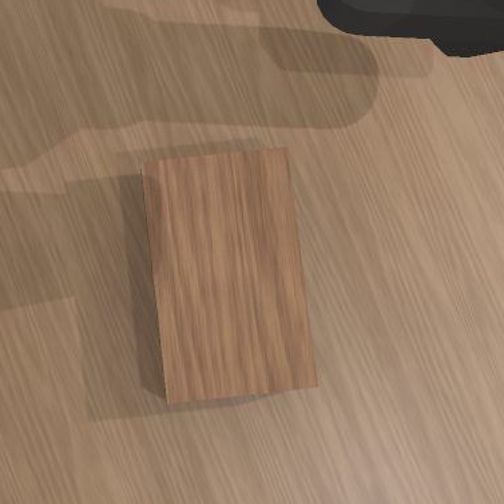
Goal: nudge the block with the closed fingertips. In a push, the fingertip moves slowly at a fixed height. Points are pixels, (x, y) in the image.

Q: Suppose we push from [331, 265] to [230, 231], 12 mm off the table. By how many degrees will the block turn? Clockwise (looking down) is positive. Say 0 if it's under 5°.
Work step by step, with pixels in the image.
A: In the image, it goes mostly left.
The center of mass is at [225, 276].
The push's line passes above the center of mass.
Pushing left, above the center of mass, turns it counterclockwise.
Answer: -30
